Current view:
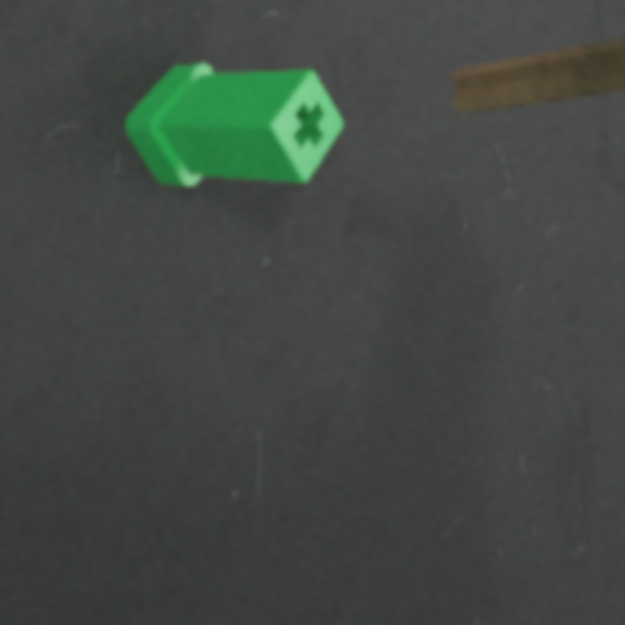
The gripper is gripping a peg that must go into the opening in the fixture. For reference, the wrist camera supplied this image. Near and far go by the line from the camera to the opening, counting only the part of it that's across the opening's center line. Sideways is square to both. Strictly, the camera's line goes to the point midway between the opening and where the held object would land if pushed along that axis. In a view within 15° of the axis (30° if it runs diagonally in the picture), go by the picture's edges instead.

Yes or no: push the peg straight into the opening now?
No. Swing the peg's rear end 6° down in the image and 6° away from the camera, pivoting on its tip. Shift the peg 6 mm down in the image and 2 mm toward the camera. Then push it straight in.
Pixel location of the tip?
(462, 91)
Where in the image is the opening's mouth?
(309, 124)
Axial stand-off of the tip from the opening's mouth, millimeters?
37 mm
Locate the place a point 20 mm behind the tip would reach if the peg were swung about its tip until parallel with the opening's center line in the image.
(559, 89)
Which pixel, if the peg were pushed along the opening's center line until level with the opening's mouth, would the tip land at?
(317, 93)
